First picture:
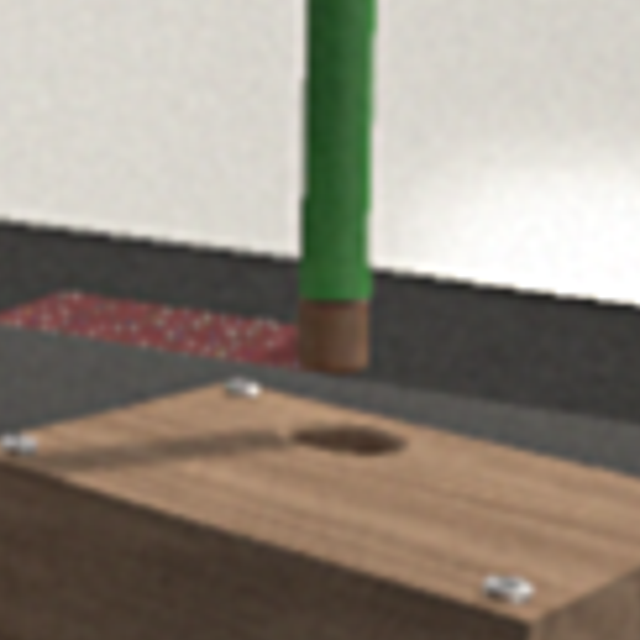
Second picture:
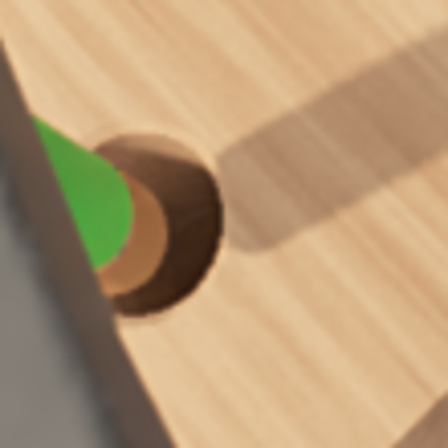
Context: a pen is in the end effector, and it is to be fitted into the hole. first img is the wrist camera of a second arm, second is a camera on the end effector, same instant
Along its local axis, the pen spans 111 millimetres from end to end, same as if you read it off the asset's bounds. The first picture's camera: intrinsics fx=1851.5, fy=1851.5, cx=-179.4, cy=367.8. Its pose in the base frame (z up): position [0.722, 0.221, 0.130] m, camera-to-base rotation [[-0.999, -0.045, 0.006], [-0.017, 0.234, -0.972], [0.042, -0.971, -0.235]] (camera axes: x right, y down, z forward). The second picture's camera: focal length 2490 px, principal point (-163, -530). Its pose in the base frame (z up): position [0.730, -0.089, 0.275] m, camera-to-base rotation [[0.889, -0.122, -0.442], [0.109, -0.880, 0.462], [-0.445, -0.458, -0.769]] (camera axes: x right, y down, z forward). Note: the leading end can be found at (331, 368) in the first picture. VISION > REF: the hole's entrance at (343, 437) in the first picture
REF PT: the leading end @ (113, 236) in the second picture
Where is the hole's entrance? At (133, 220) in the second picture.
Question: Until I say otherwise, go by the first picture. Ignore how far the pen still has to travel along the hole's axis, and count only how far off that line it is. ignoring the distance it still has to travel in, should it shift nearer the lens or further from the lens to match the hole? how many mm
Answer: nearer the lens, 3 mm

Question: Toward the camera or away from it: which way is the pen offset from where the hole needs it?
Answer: Away

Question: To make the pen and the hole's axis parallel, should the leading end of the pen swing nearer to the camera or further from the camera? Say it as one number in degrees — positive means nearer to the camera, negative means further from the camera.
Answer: -1.4
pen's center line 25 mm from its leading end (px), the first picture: (335, 199)
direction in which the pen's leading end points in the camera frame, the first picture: [0.03, 0.98, 0.19]
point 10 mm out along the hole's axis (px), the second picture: (92, 194)
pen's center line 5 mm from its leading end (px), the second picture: (96, 225)
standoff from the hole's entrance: 9 mm
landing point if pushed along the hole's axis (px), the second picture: (152, 259)
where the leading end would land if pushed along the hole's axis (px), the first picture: (324, 430)

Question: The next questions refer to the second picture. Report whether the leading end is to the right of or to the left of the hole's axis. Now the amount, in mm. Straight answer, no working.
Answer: 2 mm right

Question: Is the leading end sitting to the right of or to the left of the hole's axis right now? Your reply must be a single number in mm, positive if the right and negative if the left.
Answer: +2
